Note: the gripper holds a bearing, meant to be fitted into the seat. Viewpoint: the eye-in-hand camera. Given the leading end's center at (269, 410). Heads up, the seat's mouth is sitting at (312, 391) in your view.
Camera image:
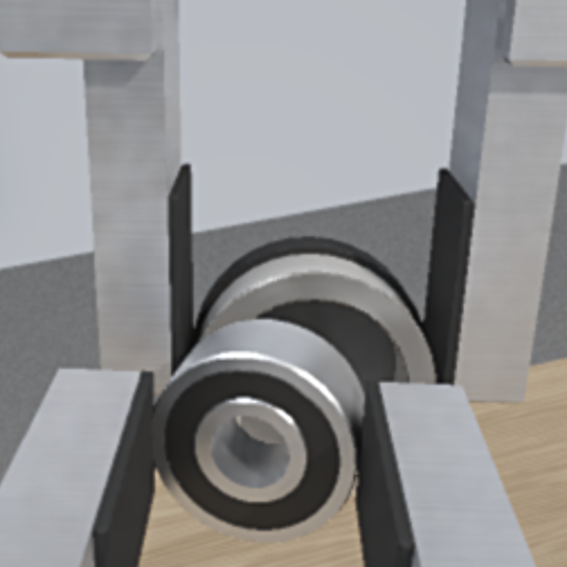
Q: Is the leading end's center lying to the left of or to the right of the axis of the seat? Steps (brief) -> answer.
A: Leading end at (269, 410), seat at (312, 391)
Gap along the axis ≈ 8.2 mm
Pushed straight in, it lands at (269, 391)
Its miss has a component of 42.6 px to the left
Scale that way ≈ 5.9 px/mm
Offset = 42.6 / 5.9 = 7.2 mm
Answer: Left
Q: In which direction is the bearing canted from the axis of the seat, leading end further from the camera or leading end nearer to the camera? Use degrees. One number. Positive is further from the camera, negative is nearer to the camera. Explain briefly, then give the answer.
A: Leading end at (269, 410)
10 mm back along its center line: (255, 441)
If it were straight, that would be at (269, 436)
The difference has a component of 5.2 px further from the camera
At about 6.24 px/mm, that's 5.2 / 6.24 = 0.8 mm
Its rear end leans asin(0.8 / 10) = 5° that way, so its leading end points nearer to the camera
Answer: -5
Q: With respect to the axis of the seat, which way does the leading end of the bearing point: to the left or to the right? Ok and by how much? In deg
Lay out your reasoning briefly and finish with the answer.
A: Leading end at (269, 410)
10 mm back along its center line: (255, 441)
If it were straight, that would be at (269, 436)
The difference has a component of 14.5 px to the left
At about 6.71 px/mm, that's 14.5 / 6.71 = 2.2 mm
Its rear end leans asin(2.2 / 10) = 13° that way, so its leading end points to the right
Answer: Right, 13°
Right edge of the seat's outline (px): (407, 386)
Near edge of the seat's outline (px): (306, 300)
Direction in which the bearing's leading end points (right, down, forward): [0.24, -0.32, 0.92]
